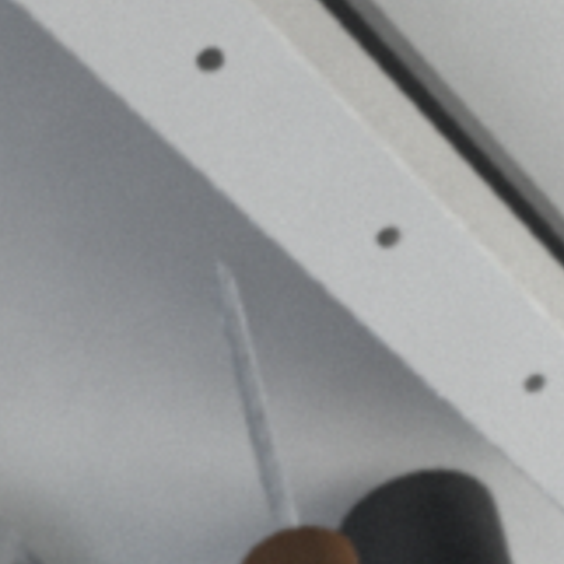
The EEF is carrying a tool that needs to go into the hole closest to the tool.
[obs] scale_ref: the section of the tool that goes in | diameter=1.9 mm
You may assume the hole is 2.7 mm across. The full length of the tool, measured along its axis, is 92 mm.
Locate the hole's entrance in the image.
(210, 60)
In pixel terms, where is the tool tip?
(217, 262)
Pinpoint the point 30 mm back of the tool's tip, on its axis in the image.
(281, 511)
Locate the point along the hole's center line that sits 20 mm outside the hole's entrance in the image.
(253, 173)
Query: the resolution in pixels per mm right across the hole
10.6
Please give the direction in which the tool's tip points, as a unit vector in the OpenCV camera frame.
[-0.25, -0.50, 0.83]
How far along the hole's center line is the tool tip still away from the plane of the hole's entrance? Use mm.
21.6 mm
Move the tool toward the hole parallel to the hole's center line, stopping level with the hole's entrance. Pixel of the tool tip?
(176, 132)
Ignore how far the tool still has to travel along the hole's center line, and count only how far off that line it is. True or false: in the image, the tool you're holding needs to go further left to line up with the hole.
False
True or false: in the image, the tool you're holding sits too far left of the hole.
True
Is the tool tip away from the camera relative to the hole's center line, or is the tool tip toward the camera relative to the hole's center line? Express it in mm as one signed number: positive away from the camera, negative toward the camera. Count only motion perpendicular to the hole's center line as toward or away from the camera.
6.5
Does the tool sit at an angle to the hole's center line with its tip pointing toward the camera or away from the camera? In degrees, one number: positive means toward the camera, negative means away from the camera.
-1
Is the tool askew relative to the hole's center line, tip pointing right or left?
right
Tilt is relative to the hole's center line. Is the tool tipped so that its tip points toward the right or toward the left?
Its tip points toward the right.
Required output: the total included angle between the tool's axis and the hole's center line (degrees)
2°
